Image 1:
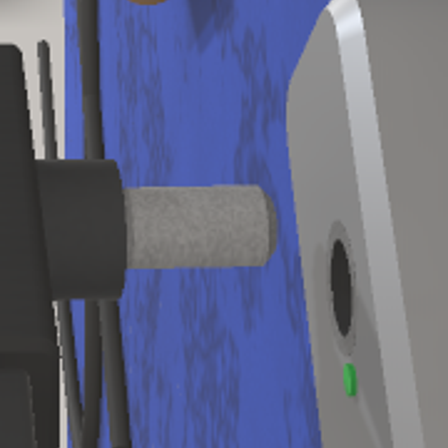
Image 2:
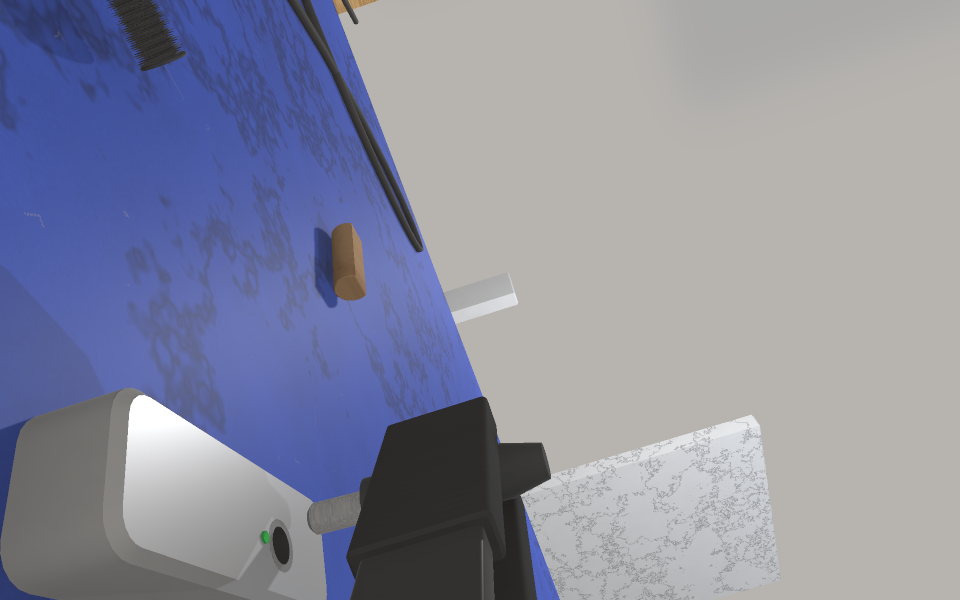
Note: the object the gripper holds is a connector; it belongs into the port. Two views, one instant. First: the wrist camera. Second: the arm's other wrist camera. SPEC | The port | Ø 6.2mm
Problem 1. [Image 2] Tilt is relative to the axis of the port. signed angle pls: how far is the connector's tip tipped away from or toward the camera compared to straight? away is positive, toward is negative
+3°
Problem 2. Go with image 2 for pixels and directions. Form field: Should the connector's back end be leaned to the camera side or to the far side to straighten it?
The back end should be leaned 3° to the far side.
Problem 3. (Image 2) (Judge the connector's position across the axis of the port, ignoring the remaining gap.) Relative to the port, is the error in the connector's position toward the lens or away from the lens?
Away from the lens
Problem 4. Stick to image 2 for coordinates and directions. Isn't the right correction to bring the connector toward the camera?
Yes
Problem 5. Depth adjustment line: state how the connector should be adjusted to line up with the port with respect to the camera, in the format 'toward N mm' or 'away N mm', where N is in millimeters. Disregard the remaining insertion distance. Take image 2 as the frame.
toward 6.9 mm
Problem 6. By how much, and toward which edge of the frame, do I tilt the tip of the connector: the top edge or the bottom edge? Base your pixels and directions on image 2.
2° toward the bottom edge
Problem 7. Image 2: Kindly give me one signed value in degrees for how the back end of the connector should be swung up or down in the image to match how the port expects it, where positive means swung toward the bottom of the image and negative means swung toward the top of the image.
-2°
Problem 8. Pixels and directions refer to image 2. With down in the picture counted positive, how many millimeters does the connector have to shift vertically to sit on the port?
2.6 mm
